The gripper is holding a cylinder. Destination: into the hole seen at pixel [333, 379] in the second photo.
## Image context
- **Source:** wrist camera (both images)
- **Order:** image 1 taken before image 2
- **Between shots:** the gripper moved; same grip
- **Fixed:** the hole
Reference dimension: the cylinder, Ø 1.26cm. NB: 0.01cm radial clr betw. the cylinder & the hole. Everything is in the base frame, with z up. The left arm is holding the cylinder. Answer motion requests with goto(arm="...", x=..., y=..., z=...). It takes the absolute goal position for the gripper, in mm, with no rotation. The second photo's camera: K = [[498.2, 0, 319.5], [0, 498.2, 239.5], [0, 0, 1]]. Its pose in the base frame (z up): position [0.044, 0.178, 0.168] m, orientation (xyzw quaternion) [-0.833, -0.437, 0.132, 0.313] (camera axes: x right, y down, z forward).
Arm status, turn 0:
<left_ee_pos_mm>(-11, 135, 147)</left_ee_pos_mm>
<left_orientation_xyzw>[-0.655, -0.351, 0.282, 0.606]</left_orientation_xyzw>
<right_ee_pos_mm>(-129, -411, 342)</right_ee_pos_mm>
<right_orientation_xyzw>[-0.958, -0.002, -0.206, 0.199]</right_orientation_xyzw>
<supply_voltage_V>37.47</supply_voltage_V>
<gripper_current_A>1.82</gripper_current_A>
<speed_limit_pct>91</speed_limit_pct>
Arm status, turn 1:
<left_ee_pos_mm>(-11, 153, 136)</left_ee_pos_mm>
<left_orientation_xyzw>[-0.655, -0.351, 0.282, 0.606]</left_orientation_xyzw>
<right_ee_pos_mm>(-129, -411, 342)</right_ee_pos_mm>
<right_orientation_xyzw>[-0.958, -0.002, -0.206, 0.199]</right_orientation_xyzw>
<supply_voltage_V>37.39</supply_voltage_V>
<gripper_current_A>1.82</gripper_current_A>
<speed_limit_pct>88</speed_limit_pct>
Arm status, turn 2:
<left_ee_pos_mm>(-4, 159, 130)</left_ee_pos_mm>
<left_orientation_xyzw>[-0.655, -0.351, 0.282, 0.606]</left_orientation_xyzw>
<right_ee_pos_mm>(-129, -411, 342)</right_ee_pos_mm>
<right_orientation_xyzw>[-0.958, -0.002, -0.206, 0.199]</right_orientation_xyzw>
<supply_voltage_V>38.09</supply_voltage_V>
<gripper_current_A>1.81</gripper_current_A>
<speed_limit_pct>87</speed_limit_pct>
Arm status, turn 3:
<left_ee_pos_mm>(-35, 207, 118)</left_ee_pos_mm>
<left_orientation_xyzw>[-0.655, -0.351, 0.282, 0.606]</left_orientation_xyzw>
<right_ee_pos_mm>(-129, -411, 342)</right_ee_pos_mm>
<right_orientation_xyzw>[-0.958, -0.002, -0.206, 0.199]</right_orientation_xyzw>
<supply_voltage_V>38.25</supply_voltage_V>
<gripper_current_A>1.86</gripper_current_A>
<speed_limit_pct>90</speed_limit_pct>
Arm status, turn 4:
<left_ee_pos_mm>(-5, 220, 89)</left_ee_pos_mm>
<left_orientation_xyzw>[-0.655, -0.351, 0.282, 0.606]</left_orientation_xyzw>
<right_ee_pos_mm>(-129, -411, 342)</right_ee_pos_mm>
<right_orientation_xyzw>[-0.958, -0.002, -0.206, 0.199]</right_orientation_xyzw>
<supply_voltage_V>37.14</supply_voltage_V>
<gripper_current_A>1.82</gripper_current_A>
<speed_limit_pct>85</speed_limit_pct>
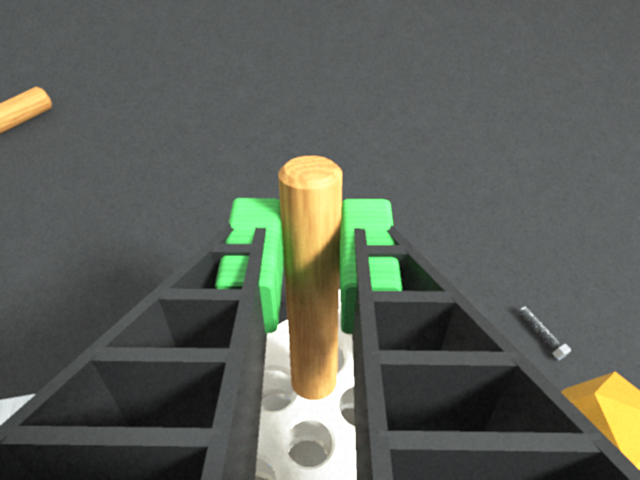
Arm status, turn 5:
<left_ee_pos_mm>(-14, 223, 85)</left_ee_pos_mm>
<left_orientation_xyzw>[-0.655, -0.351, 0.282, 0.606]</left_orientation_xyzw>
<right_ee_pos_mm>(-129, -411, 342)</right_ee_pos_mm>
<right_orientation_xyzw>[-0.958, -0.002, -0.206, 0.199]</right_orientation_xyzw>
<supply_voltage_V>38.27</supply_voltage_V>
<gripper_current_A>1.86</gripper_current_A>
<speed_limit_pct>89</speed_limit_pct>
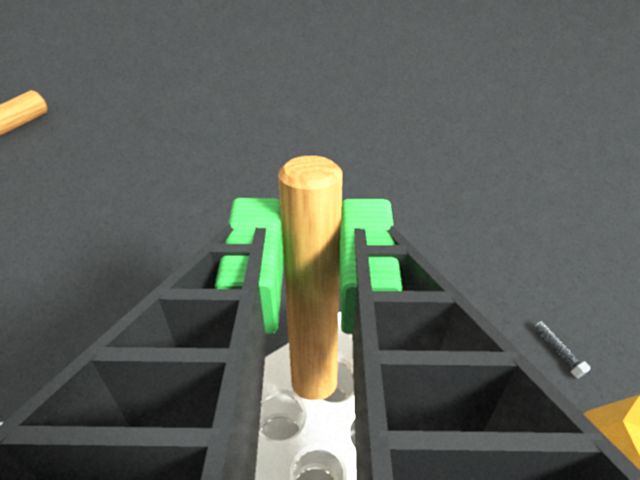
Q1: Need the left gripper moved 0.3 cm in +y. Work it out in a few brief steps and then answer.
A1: Now at (-14, 223, 85)
Move by (0, 3, 0)
x: -14 + 0 = -14
y: 223 + 3 = 226
z: 85 + 0 = 85
Answer: goto(arm="left", x=-14, y=226, z=85)
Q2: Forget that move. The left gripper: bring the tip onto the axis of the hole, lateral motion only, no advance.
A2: goto(arm="left", x=-13, y=229, z=85)
